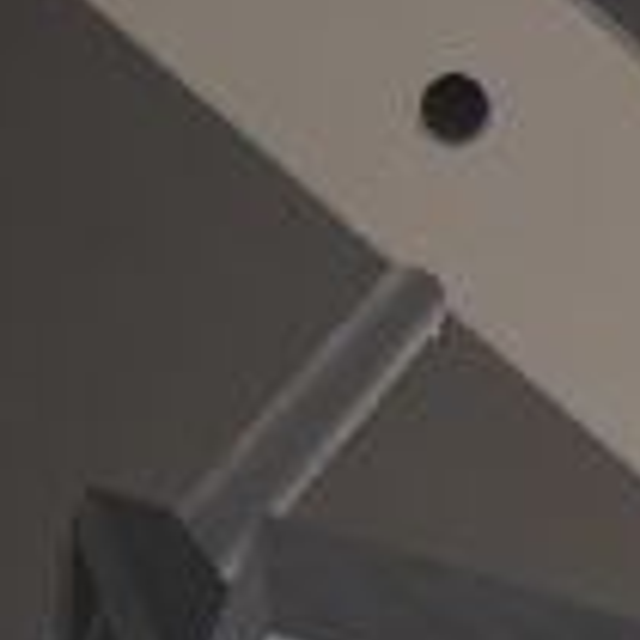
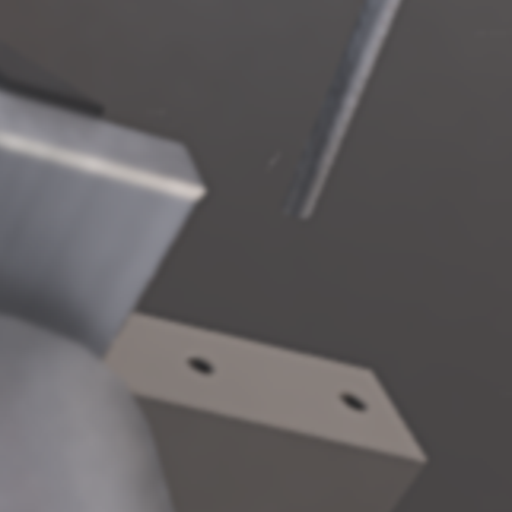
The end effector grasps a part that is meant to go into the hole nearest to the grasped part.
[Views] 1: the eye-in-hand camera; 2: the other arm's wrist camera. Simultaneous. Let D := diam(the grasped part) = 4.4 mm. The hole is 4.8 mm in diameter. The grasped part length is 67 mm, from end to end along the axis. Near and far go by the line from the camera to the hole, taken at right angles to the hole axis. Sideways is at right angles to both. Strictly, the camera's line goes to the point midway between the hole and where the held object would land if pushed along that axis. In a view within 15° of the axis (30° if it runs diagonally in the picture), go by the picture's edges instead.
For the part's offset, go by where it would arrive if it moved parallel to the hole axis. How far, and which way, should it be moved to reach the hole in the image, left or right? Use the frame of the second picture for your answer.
1.4 mm left
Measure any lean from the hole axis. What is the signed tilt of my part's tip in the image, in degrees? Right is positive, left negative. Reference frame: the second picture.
5°
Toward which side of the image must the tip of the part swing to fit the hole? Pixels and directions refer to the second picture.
Left
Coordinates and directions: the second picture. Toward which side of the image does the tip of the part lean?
Right
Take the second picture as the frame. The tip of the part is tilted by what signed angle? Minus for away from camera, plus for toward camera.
-8°
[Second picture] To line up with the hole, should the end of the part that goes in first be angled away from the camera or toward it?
toward
